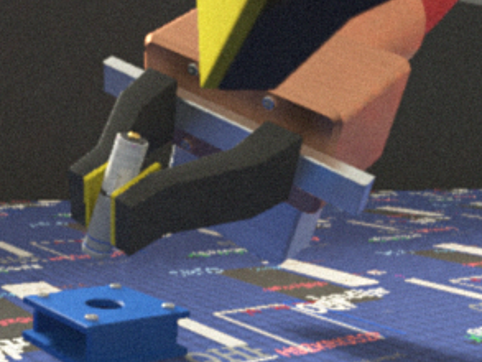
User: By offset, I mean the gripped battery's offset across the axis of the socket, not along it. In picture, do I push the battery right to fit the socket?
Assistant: Yes

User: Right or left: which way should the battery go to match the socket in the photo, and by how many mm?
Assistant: Right, 4 mm

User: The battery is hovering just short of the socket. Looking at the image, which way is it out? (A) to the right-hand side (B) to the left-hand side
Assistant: B

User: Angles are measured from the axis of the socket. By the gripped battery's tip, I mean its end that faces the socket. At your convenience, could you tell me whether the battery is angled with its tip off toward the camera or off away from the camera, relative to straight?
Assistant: Away

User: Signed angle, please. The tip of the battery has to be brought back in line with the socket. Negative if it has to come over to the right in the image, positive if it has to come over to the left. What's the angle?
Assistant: -14°
